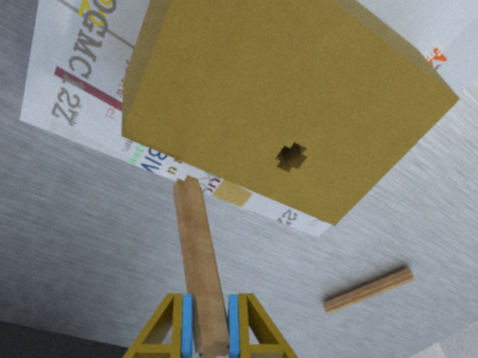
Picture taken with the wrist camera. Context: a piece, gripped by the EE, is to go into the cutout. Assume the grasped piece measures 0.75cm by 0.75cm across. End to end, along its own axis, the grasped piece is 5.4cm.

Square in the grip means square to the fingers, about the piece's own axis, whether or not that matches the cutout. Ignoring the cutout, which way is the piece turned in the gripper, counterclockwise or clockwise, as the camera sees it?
It's turned clockwise in the gripper.
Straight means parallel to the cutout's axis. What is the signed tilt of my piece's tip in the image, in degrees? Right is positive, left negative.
-2°
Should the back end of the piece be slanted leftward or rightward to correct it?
It should be slanted leftward.
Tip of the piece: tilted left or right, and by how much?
Left by 2°
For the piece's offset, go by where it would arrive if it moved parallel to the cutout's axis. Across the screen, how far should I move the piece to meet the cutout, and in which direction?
30.8 mm to the right
